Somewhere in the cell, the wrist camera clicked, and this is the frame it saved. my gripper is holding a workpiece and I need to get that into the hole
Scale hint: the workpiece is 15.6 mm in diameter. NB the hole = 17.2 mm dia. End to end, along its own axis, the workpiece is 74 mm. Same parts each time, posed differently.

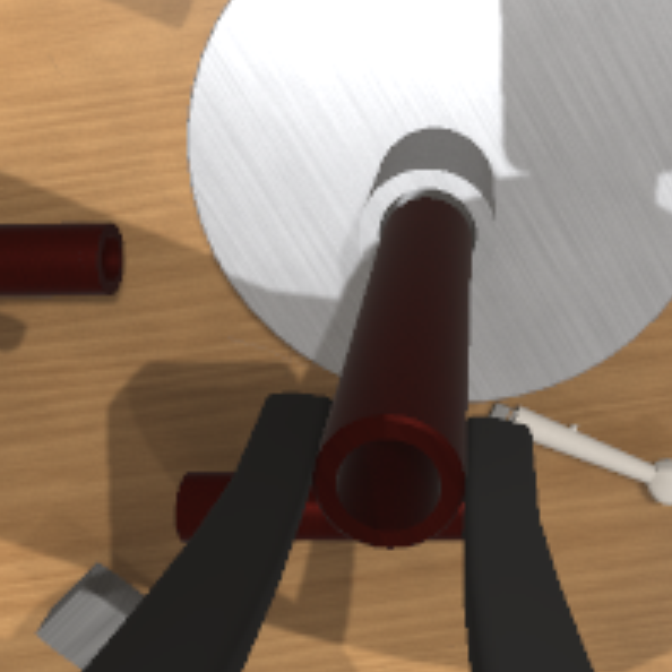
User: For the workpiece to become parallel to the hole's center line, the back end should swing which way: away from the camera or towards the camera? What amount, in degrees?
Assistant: 0 degrees
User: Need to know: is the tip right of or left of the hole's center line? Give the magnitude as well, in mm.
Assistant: 0.0 mm
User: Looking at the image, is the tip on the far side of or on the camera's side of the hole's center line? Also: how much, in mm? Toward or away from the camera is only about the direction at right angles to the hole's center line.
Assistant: 0.0 mm
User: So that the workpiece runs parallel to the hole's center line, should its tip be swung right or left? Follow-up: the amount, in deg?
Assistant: 0 degrees
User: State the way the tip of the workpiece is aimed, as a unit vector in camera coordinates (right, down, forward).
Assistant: [0.03, -0.27, 0.96]

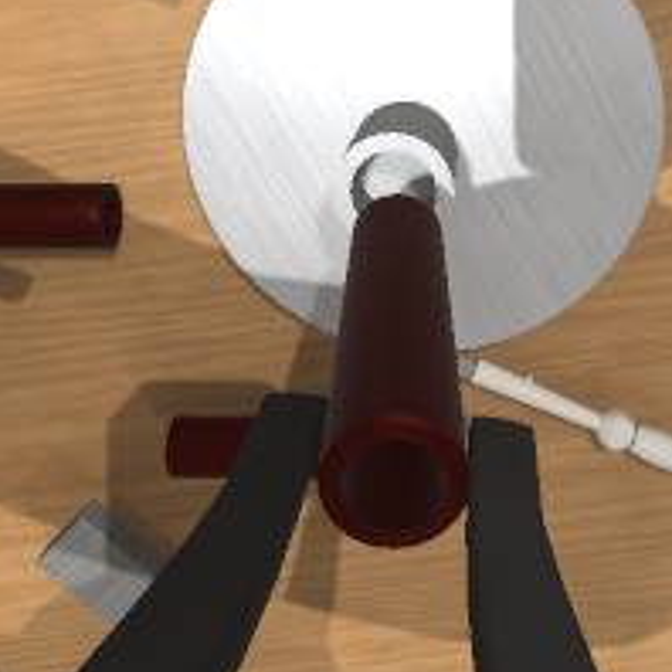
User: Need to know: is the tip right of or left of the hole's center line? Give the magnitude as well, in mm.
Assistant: 2.9 mm right
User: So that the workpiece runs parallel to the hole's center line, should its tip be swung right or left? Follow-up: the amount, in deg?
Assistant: 4 degrees right
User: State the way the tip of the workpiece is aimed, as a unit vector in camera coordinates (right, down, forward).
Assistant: [-0.05, -0.28, 0.96]
